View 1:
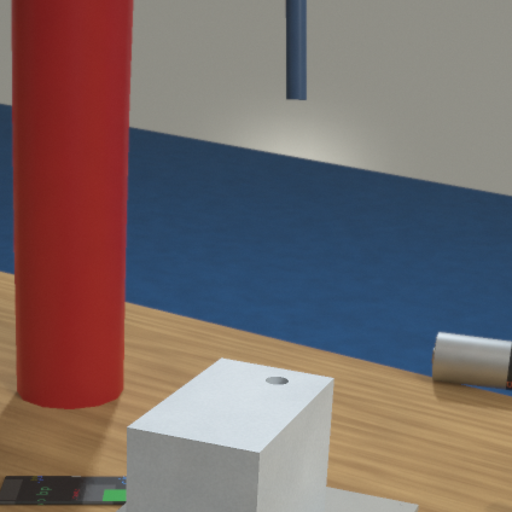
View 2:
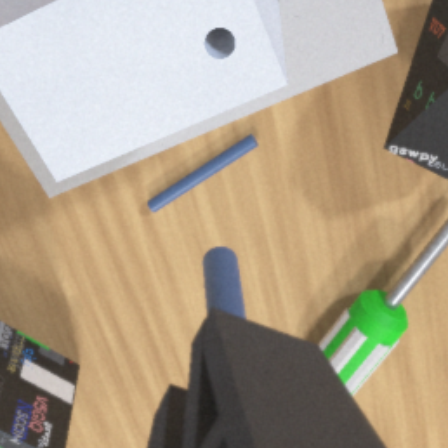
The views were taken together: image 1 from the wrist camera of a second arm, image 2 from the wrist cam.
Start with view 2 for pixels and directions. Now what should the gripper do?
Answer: Swing the held part's tail end 3° left and 8° away from the camera, pivoting on its tip. Move the held part 1 mm toward the camera. Then guide it straight in.
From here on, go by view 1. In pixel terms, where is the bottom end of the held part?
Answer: [296, 99]
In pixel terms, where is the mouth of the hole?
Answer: [277, 380]
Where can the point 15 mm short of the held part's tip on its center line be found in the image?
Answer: [296, 29]
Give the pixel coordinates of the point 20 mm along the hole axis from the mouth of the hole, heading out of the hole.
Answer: [281, 300]
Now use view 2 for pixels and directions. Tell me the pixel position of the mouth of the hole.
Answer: [220, 43]
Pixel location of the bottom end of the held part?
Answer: [220, 262]
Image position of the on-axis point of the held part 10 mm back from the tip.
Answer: [224, 300]
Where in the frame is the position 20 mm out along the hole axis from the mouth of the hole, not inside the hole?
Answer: [219, 93]
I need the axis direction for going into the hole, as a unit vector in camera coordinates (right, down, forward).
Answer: [0.00, -0.70, 0.71]
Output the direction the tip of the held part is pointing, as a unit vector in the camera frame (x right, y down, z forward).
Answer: [-0.05, -0.60, 0.80]
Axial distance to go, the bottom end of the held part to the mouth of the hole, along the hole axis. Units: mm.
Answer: 66 mm
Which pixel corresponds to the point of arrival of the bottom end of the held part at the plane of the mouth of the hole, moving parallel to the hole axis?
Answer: [221, 47]
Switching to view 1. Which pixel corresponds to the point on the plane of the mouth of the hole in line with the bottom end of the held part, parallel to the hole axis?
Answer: [280, 381]
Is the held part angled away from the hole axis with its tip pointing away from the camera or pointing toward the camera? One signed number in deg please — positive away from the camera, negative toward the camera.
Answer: -8
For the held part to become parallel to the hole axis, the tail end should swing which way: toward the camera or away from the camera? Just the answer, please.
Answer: toward
